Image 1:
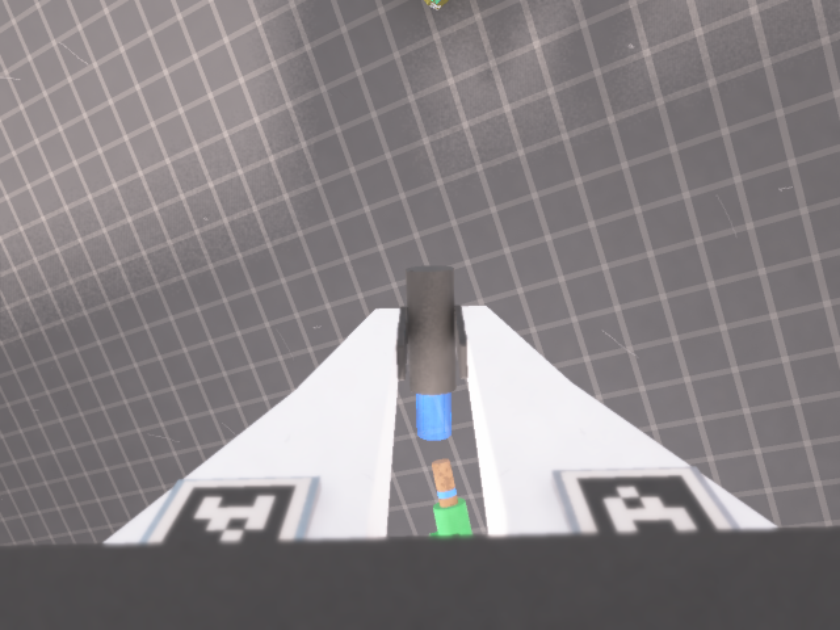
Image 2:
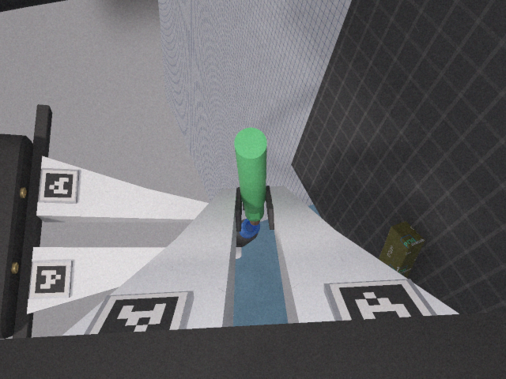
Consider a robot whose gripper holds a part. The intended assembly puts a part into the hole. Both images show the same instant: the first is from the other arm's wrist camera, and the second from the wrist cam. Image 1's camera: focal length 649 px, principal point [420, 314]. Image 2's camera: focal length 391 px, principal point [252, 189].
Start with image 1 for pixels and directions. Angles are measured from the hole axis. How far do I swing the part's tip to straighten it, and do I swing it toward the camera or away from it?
11°, toward the camera
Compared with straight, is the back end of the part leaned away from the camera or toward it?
Toward the camera
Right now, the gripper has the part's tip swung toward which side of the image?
Left
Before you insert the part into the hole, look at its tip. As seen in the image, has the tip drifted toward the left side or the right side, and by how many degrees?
The left side, 10 degrees
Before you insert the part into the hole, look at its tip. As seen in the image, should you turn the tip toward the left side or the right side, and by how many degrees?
The right side, 10 degrees
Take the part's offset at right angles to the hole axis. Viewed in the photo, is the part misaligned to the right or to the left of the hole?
Right
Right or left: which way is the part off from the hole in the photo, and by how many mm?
Right, 1.3 mm
